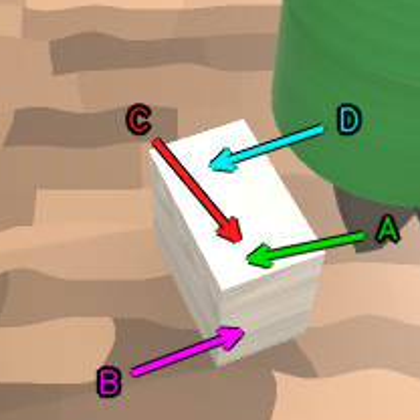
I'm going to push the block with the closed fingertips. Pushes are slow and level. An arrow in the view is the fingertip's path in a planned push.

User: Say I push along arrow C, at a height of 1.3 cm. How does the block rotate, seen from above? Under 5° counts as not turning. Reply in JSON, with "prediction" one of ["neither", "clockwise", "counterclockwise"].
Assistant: {"prediction": "clockwise"}
